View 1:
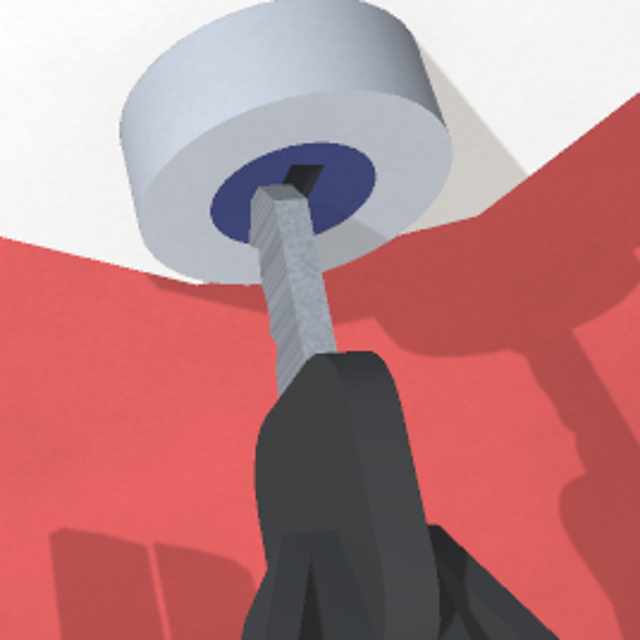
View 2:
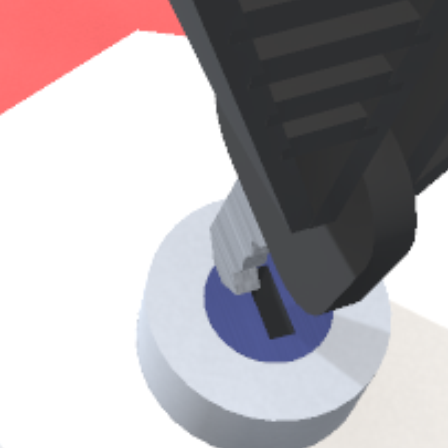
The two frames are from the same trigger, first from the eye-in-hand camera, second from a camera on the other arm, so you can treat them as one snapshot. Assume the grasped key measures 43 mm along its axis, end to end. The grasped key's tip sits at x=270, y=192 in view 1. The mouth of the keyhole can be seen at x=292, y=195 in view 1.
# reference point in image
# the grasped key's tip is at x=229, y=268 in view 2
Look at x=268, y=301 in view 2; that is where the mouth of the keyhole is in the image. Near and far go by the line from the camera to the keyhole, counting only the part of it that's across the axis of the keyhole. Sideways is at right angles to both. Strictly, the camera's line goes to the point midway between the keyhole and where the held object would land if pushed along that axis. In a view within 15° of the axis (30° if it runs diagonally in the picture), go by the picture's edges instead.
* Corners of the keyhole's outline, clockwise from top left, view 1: x=290, y=164, x=324, y=164, x=293, y=225, x=261, y=226
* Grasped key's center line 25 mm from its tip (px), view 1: x=323, y=469
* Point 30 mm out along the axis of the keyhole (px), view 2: x=331, y=150
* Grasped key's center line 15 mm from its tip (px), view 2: x=262, y=217
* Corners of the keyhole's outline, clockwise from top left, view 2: x=242, y=271, x=267, y=264, x=295, y=333, x=269, y=340
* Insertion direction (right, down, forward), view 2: [-0.08, 0.55, 0.83]
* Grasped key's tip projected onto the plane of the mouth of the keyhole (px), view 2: x=225, y=279
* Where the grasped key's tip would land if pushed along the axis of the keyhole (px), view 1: x=264, y=169
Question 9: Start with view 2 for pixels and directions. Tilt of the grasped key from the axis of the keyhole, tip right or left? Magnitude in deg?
Left, 6 degrees
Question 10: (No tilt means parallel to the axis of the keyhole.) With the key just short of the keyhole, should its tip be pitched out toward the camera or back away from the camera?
Out toward the camera
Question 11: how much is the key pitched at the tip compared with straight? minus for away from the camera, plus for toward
-7°
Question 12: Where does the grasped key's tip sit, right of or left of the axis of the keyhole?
Left
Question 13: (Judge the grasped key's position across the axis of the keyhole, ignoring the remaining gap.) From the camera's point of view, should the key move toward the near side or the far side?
Toward the near side.
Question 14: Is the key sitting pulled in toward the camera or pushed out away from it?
Pushed out away from the camera, 0.6 mm.
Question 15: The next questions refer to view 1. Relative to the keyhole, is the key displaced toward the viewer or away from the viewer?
Toward the viewer
